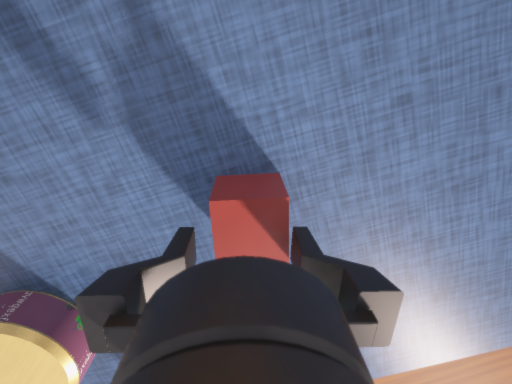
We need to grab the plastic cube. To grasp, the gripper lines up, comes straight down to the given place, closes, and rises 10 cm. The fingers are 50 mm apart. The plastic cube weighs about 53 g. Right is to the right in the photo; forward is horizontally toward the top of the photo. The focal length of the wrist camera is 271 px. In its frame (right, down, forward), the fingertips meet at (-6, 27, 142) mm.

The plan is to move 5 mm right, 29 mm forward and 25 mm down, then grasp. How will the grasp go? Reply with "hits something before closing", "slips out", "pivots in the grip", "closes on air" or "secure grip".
secure grip
